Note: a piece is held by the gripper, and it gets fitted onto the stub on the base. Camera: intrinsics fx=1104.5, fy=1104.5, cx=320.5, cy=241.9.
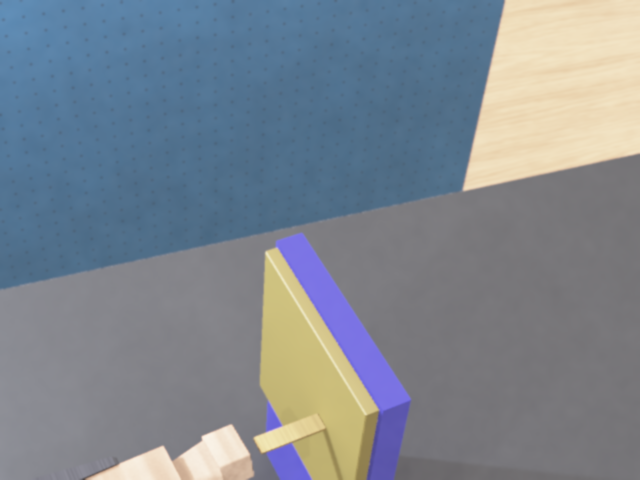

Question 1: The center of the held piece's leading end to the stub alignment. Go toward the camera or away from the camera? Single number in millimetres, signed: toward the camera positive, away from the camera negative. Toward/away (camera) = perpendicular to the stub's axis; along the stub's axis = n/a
-1.4
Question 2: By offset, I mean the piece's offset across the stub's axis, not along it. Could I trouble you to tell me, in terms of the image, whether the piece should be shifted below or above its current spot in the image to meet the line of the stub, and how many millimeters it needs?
Below, 0.7 mm
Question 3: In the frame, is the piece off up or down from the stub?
up
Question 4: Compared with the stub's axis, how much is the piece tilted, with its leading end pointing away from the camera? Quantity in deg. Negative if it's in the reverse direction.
-2.8
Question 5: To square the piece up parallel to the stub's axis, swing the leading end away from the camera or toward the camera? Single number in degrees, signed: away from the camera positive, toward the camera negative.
+2.8
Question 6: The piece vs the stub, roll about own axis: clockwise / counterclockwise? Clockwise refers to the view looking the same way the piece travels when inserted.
counterclockwise
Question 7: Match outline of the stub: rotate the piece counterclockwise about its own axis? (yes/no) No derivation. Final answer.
no
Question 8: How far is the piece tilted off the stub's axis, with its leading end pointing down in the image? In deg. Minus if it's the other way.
-1.9
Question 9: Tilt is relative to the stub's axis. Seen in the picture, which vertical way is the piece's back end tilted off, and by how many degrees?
Down, 1.9°
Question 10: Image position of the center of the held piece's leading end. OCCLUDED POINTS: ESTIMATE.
[242, 450]
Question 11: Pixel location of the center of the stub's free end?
[257, 446]
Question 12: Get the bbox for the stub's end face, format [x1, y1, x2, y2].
[253, 437, 261, 455]
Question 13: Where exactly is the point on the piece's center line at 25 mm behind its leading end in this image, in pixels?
[182, 475]
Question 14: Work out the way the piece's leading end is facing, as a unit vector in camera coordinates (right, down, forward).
[0.89, -0.33, 0.31]
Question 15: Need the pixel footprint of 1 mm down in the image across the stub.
2.6
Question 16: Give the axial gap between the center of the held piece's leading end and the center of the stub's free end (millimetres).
6.1 mm
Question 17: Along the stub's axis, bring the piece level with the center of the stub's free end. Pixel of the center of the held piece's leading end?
[257, 444]
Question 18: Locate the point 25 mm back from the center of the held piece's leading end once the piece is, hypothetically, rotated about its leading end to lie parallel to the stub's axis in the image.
[182, 473]
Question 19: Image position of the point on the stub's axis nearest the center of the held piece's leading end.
[242, 451]
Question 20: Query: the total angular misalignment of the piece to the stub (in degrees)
3.4 deg
